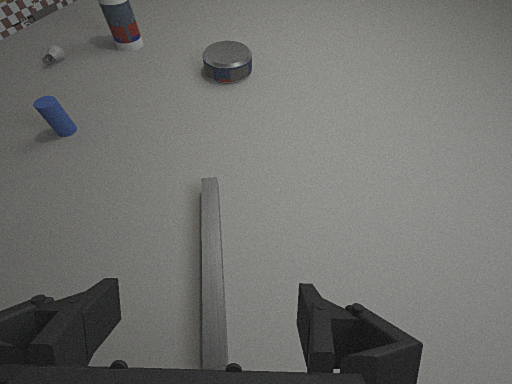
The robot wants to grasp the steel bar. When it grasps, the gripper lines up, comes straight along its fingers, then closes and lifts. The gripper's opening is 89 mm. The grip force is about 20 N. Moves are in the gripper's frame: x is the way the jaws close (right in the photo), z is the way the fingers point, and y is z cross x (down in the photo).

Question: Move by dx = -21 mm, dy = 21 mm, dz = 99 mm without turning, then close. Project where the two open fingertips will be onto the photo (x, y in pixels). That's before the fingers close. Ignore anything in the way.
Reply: (157, 253) and (255, 255)

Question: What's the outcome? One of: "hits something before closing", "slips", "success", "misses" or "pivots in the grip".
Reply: misses

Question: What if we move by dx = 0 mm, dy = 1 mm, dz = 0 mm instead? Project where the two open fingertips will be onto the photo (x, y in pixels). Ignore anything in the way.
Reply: (119, 300) and (297, 305)

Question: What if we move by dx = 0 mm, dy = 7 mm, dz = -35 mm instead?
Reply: (70, 374) and (311, 381)

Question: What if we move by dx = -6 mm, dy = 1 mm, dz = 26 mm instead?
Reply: (133, 274) and (281, 278)

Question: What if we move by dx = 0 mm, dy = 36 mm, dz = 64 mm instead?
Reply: (167, 291) and (282, 294)

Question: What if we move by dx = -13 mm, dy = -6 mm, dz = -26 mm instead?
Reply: (50, 324) and (276, 330)

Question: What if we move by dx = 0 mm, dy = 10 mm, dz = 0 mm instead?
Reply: (121, 317) and (297, 322)

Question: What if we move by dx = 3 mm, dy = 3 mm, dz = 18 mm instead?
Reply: (141, 285) and (297, 289)
